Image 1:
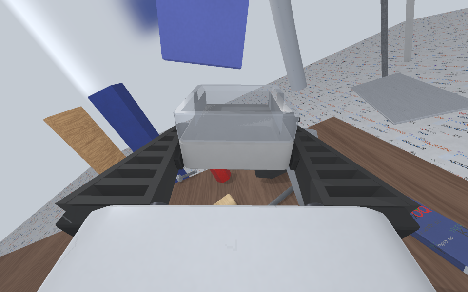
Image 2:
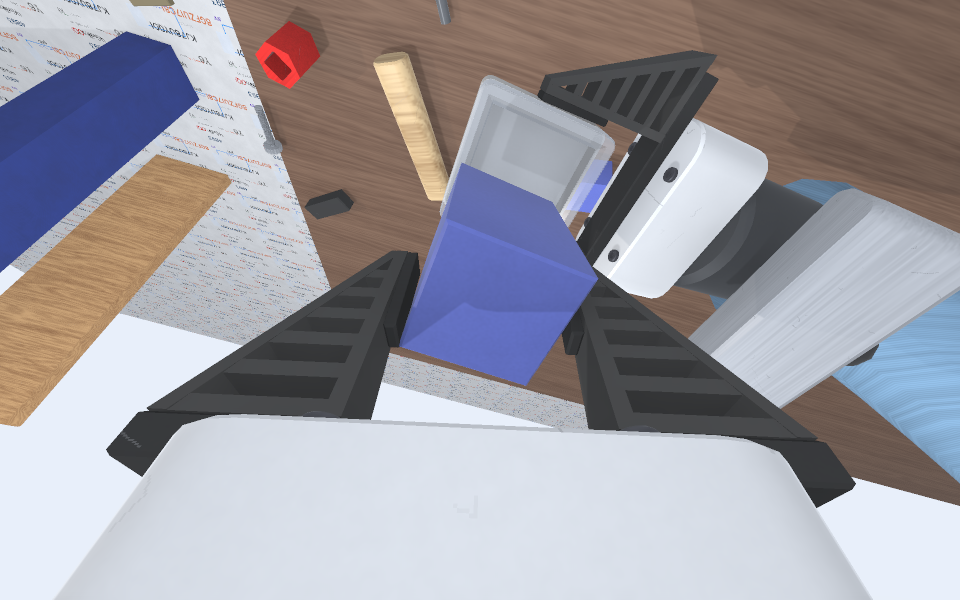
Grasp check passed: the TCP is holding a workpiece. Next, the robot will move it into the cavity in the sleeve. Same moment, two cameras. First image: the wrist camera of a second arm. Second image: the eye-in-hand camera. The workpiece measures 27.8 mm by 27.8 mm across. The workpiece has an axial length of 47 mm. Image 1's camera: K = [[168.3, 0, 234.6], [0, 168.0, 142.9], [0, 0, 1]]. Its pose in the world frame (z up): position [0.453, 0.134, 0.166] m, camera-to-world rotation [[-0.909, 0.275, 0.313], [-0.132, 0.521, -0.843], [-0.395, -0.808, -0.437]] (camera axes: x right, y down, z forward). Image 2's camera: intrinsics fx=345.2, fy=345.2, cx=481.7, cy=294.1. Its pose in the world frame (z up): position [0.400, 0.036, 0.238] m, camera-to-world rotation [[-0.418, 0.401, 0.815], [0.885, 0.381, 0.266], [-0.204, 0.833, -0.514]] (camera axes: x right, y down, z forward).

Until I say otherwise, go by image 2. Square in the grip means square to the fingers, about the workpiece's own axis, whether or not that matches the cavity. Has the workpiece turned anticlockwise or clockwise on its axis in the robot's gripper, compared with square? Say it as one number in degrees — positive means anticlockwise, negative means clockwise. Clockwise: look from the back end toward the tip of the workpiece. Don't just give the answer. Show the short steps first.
Across its tip, its midline runs from (446,209) to (528,242)
Square in the fingers, that would run from (443,224) to (532,227)
So it's rolled about 21° clockwise
Answer: -21
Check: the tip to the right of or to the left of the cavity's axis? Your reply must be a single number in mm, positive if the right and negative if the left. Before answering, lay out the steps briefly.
Tip at (488,226), cavity at (522,182)
Gap along the axis ≈ 12.5 mm
Pushed straight in, it lands at (488,209)
Its miss has a component of 35.3 px to the left
Scale that way ≈ 3.14 px/mm
Offset = 35.3 / 3.14 = 11.2 mm
Answer: -11.2
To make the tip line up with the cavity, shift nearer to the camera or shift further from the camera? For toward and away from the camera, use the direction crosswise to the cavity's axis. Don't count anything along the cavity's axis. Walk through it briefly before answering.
Image 2: tip at (488,226), cavity at (522,182)
Image 1: tip at (208,61), cavity at (236,95)
Let g be the gap along the axis, d the offset away from image 2's camera, and s the offset to the right in image 2
s ≈ -11.2 mm
In image 2 it looks 9.7 mm out along the axis: 0.34 g + 0.93 d + 0.14 s = 9.7
In image 1 it looks 13.8 mm out along the axis: 0.96 g - 0.13 d - 0.24 s = 13.8
Solving: g = 12.6 mm, d = 7.5 mm
Answer: Nearer
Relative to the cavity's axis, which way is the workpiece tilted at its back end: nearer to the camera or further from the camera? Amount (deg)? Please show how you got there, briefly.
If it were straight, the workpiece would be seen about 26° from end-on
It's seen about 20° from end-on
Its back end leans 26 - 20 = 6° nearer to the camera, so its tip points further from the camera
Answer: 6° nearer
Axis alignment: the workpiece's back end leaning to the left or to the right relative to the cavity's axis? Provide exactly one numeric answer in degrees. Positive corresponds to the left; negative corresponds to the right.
-2
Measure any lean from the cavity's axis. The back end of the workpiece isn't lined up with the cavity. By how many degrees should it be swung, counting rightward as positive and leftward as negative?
-2°
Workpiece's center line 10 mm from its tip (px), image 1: (209,33)
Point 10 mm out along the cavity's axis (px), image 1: (237,70)
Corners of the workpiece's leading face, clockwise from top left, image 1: (164,60), (186,56), (240,62), (239,69)
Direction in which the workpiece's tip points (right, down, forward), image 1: [-0.10, 0.86, 0.51]
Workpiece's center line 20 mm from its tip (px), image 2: (489,254)
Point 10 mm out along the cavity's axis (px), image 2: (524,194)
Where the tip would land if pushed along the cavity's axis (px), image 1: (211,91)
